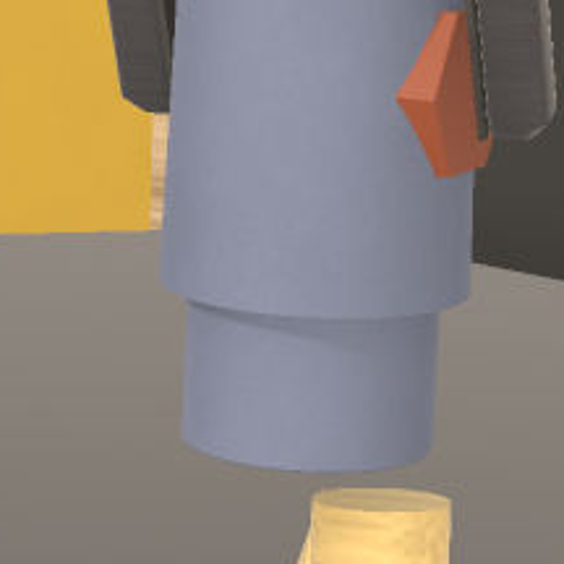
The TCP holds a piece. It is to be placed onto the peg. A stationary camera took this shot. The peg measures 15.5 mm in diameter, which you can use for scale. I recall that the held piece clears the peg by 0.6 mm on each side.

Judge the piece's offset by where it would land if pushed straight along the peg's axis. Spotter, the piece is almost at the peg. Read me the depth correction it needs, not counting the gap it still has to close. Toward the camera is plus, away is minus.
-6.7 mm
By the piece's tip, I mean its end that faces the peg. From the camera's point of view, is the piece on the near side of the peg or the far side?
The near side.
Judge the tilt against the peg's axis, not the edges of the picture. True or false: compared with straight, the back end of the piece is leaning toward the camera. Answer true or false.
true
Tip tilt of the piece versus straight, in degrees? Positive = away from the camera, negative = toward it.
+5°
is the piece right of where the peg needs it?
no
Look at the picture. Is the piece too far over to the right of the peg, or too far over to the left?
left
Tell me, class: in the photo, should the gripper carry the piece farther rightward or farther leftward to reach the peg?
It should carry it farther rightward.
